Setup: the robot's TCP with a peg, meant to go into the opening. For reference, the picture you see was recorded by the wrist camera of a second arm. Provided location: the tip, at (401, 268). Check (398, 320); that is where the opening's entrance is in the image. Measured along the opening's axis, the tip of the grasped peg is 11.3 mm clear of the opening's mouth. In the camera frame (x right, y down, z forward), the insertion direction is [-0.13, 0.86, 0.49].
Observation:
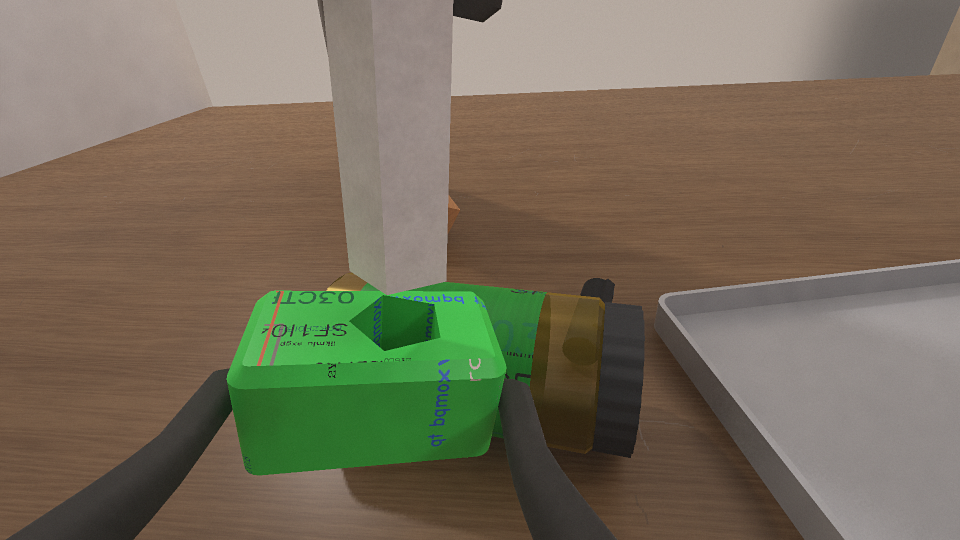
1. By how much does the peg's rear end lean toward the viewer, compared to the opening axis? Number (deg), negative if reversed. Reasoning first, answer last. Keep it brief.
If it were straight, the peg would be seen about 60° from end-on
It's seen about 61° from end-on
Its rear end leans 61 - 60 = 1° away from the viewer, so its tip points toward the viewer
Final answer: -1
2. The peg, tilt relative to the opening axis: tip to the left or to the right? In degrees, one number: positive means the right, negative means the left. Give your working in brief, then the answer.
Tip at (401, 268)
30 mm back along its center line: (395, 81)
If it were straight, that would be at (411, 83)
The difference has a component of 16.2 px to the left
At about 7.29 px/mm, that's 16.2 / 7.29 = 2.2 mm
Its rear end leans asin(2.2 / 30) = 4° that way, so its tip points to the right
Final answer: 4
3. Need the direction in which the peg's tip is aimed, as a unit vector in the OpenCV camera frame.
[-0.06, 0.87, 0.49]
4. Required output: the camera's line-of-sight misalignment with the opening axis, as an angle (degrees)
53°
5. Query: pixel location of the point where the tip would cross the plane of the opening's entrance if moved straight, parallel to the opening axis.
(399, 320)
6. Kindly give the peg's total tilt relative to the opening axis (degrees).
4°
